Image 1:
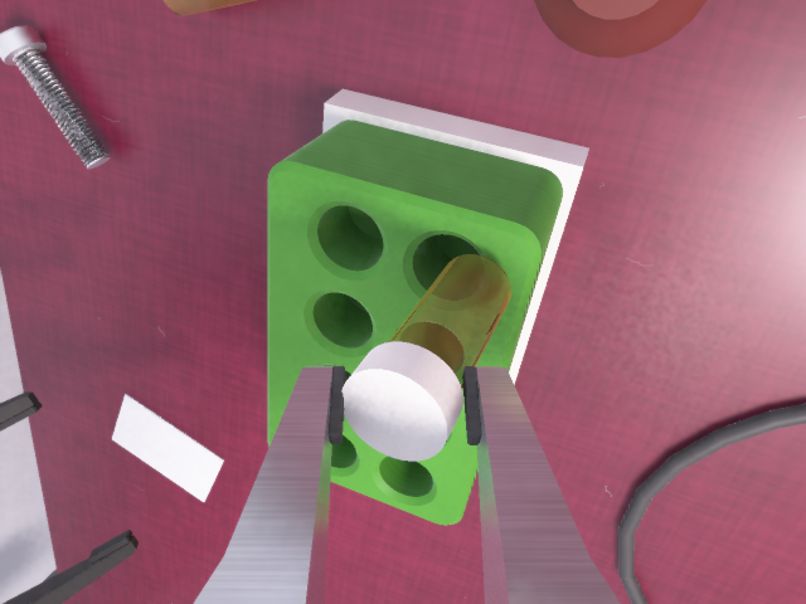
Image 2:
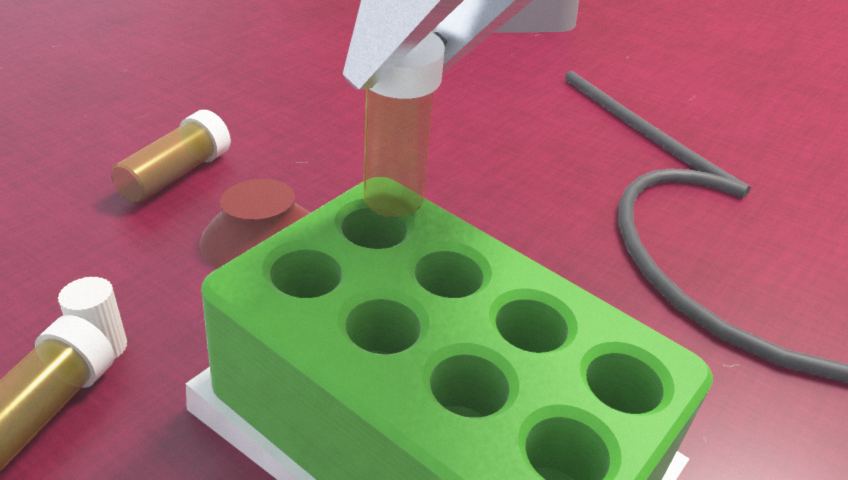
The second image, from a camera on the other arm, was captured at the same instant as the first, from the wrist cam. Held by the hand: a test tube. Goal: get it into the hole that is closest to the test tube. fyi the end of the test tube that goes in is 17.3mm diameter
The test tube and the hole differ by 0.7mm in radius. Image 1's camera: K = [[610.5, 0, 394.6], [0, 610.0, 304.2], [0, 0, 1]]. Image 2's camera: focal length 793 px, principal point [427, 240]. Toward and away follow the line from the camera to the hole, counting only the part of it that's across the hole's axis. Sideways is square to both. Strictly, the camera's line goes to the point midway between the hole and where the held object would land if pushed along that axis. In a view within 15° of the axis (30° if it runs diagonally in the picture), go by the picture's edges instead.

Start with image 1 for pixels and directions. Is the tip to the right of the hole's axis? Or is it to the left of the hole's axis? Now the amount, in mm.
8.2 mm right
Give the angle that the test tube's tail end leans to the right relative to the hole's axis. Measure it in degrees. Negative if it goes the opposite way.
-3
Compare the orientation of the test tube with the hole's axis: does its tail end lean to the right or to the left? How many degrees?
3 degrees left
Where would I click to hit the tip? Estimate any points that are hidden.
[477, 284]
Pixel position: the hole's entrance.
[445, 272]
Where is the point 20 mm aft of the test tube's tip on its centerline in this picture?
[449, 328]
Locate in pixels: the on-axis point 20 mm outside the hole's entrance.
[420, 314]
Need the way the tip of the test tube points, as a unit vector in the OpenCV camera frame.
[0.41, -0.50, 0.77]
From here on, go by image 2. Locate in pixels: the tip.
[393, 199]
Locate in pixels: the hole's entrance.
[375, 222]
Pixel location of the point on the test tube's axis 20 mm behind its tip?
[396, 143]
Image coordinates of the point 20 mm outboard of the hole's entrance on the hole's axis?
[379, 164]
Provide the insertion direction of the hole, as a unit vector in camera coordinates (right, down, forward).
[-0.11, 0.76, 0.64]
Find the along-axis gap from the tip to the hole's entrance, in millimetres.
3.0
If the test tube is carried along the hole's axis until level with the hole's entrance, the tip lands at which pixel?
[392, 207]
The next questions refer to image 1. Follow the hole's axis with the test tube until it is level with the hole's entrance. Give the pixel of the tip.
[480, 278]
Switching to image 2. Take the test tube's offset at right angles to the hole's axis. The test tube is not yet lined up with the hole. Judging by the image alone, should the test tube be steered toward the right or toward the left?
Toward the left
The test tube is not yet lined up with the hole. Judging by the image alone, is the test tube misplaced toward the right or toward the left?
Toward the right
